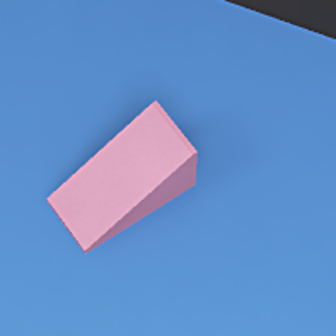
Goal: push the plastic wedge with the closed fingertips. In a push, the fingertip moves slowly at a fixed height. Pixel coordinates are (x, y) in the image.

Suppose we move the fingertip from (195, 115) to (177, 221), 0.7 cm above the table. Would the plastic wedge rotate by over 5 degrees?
Yes.
